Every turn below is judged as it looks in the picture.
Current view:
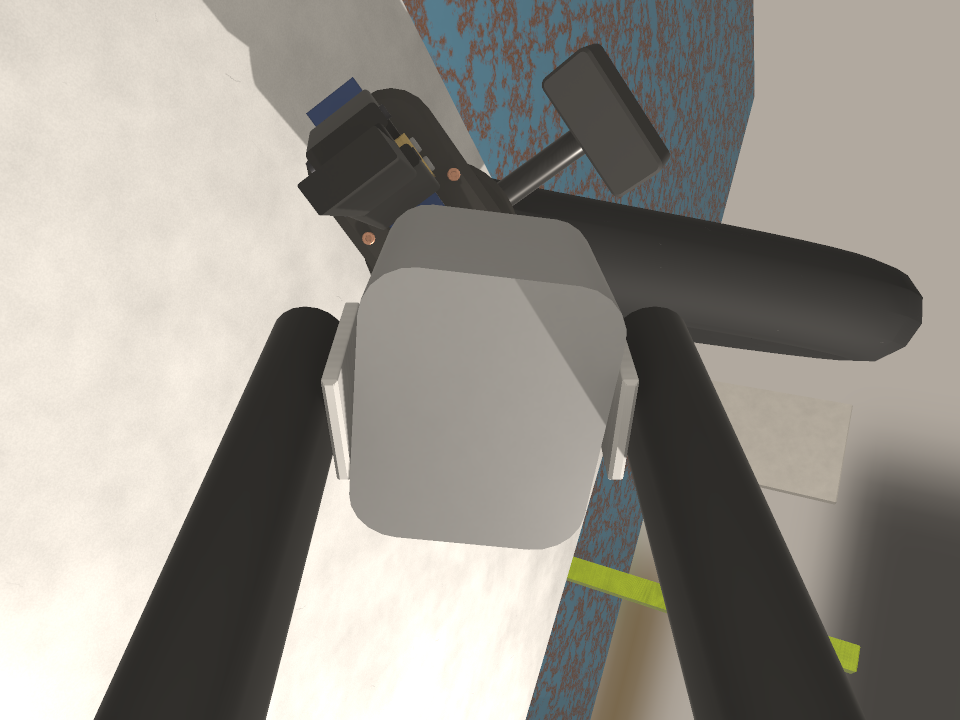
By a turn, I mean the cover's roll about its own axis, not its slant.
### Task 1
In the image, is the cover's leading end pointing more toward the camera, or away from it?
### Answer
Away
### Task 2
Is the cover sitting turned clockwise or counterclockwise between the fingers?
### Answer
Clockwise
